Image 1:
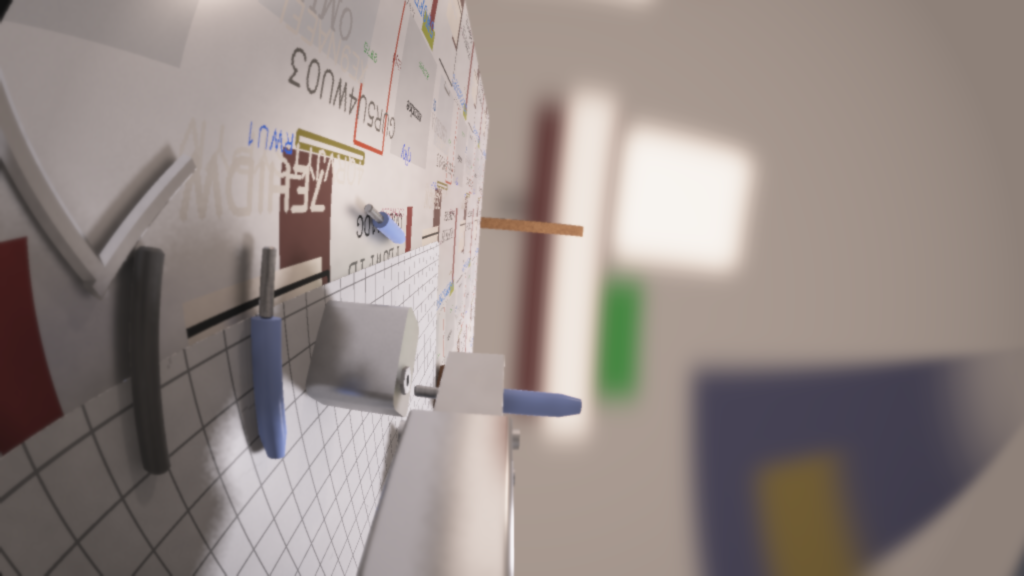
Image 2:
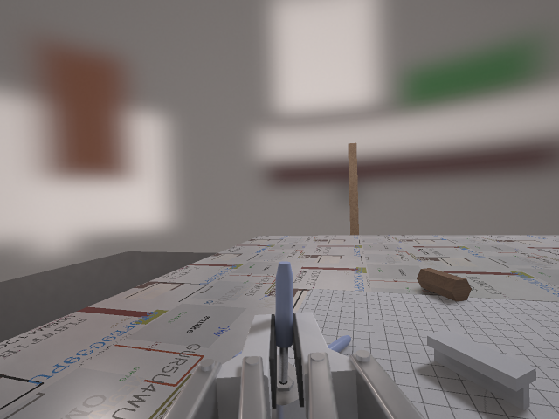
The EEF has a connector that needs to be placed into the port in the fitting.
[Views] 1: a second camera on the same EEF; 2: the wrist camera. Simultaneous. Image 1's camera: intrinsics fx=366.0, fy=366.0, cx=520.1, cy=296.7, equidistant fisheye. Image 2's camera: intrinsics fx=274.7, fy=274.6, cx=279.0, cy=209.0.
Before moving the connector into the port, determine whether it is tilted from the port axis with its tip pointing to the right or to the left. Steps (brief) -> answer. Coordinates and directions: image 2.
Tip at (283,380)
50 mm back along its center line: (284,275)
If it were straight, that would be at (279,275)
The difference has a component of 4.8 px to the right
At about 2.16 px/mm, that's 4.8 / 2.16 = 2.2 mm
Its rear end leans asin(2.2 / 50) = 3° that way, so its tip points to the left
Answer: left
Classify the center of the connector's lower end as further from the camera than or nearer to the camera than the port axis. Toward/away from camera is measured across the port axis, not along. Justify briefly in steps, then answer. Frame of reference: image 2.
Image 2: tip at (283,380), port at (283,381)
Image 1: tip at (414,390), port at (407,380)
Let g be the gap along the axis, d the offset away from image 2's camera, and s the offset to the right in image 2
s ≈ 0.1 mm
In image 2 it looks 0.4 mm out along the axis: 0.83 g + 0.56 d = 0.4
In image 1 it looks 3.0 mm across the axis (down is positive): -0.69 d + 0.73 s = 3.0
Solving: g = 3.3 mm, d = -4.2 mm
Answer: nearer
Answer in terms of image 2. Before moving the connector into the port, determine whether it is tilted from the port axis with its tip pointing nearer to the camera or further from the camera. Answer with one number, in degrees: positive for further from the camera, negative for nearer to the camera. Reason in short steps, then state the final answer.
Tip at (283,380)
50 mm back along its center line: (284,275)
If it were straight, that would be at (279,275)
The difference has a component of 0.0 px further from the camera
At about 0.6 px/mm, that's 0.0 / 0.6 = 0.0 mm
Its rear end leans asin(0.0 / 50) = 0° that way
Answer: 0
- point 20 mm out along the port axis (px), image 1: (464,386)
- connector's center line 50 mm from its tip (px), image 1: (562,405)
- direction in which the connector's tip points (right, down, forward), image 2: [-0.01, 1.00, 0.03]
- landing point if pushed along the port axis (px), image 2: (283,388)
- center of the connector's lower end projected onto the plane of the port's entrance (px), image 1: (404,389)
